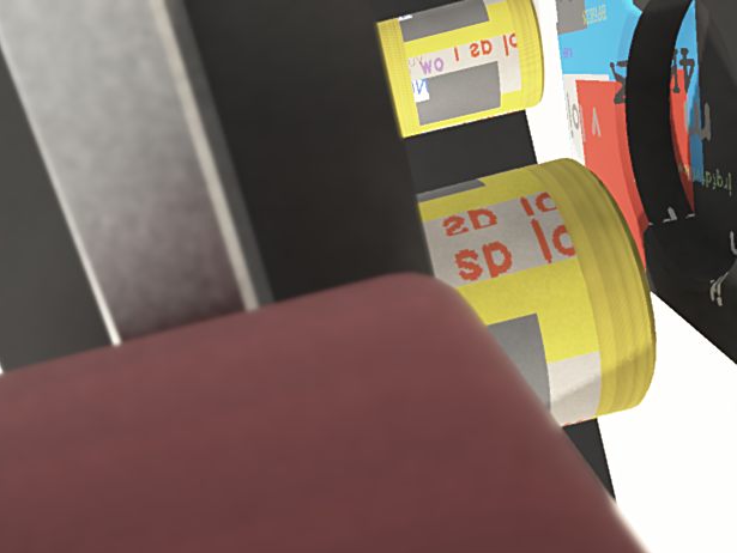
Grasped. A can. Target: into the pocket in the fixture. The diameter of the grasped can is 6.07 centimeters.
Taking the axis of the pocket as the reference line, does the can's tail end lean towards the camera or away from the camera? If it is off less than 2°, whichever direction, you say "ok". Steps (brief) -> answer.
If it were straight, the can would be seen about 76° from end-on
It's seen about 71° from end-on
Its tail end leans 76 - 71 = 5° towards the camera, so its leading end points away from the camera
=> towards
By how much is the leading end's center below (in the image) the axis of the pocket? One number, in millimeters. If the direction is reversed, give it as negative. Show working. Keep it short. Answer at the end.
Leading end at x=596, y=281, pocket at x=667, y=143
Gap along the axis ≈ 18.9 mm
Pushed straight in, it lands at x=678, y=265
Its miss has a component of 120.9 px down in the image
Scale that way ≈ 4.39 px/mm
Offset = 120.9 / 4.39 = 27.5 mm
=> 27.5
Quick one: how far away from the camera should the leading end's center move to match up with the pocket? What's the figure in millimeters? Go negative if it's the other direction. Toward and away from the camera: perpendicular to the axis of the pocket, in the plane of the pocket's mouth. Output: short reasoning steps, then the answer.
Leading end at x=596, y=281, pocket at x=667, y=143
Gap along the axis ≈ 18.9 mm
Pushed straight in, it lands at x=678, y=265
Its miss has a component of 12.1 px away from the camera
Scale that way ≈ 1.74 px/mm
Offset = 12.1 / 1.74 = 7.0 mm
=> -7.0
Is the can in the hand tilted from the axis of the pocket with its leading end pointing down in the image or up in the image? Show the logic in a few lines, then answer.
Leading end at x=596, y=281
20 mm back along its center line: x=513, y=301
If it were straight, that would be at x=511, y=297
The difference has a component of 3.8 px down in the image
At about 4.14 px/mm, that's 3.8 / 4.14 = 0.9 mm
Its tail end leans asin(0.9 / 20) = 3° that way, so its leading end points up in the image
=> up
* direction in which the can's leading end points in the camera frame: [0.97, -0.25, -0.04]
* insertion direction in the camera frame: [0.97, -0.20, -0.13]
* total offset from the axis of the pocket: 28.4 mm
